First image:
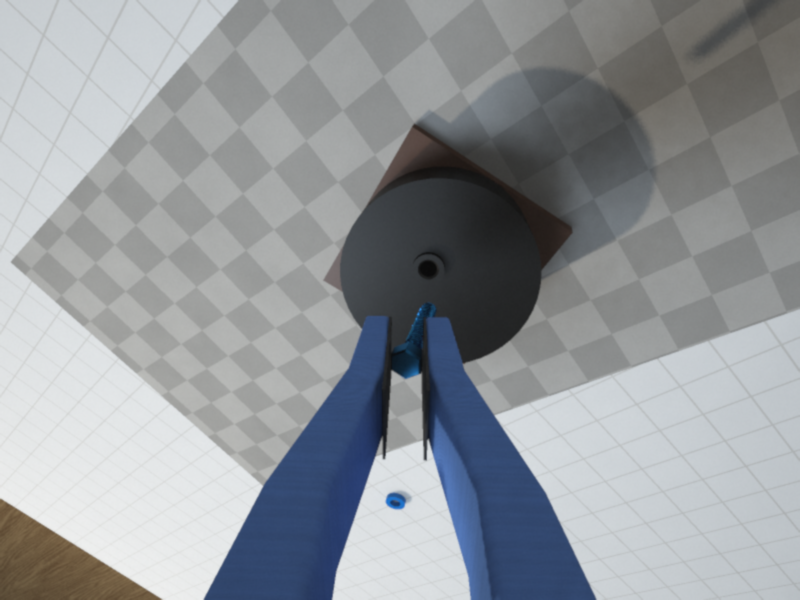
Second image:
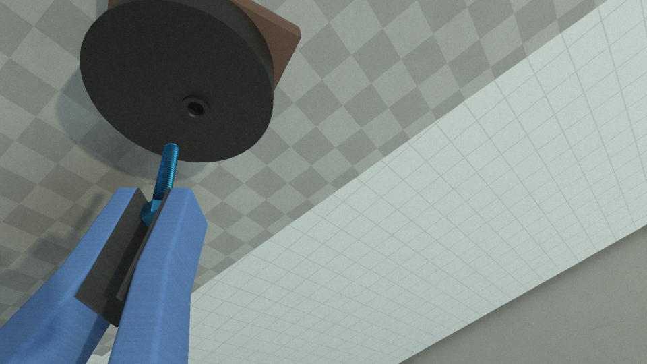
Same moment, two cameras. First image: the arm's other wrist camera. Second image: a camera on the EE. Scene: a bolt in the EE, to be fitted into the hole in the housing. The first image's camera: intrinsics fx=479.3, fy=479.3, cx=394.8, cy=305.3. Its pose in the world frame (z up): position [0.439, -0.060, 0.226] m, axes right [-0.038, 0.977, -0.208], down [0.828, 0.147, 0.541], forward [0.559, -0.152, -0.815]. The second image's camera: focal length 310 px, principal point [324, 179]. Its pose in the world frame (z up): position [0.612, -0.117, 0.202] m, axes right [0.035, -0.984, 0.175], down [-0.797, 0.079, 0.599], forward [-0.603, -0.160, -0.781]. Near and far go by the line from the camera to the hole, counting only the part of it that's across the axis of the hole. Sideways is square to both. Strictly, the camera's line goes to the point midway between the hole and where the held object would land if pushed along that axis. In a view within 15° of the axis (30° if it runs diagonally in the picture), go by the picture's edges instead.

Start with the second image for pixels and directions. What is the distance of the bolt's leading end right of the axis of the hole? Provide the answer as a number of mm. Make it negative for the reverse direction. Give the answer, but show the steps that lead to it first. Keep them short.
Tip at [172, 148], hole at [195, 110]
Gap along the axis ≈ 33.5 mm
Pushed straight in, it lands at [188, 105]
Its miss has a component of 7.9 px left
Scale that way ≈ 2.18 px/mm
Offset = 7.9 / 2.18 = 3.6 mm
Answer: -3.6
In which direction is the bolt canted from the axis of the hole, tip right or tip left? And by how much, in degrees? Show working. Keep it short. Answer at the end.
Tip at [172, 148]
30 mm back along its center line: [161, 199]
If it were straight, that would be at [151, 201]
The difference has a component of 8.8 px right
At about 3.08 px/mm, that's 8.8 / 3.08 = 2.9 mm
Its rear end leans asin(2.9 / 30) = 6° that way, so its tip points left
Answer: 6 deg left
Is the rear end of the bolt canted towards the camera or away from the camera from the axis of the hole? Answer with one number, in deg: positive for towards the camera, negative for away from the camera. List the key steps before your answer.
If it were straight, the bolt would be seen about 43° from end-on
It's seen about 40° from end-on
Its rear end leans 43 - 40 = 3° towards the camera, so its tip points away from the camera
Answer: 3
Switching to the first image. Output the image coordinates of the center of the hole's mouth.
[428, 269]
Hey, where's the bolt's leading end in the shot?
[428, 309]
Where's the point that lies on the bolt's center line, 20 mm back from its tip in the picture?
[418, 334]
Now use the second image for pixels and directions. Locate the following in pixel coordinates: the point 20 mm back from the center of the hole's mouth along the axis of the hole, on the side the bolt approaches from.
[186, 133]
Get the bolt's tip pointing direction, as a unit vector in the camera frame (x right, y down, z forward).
[-0.21, -0.70, 0.69]
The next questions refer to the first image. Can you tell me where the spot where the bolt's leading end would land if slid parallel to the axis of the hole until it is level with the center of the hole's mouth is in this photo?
[433, 275]
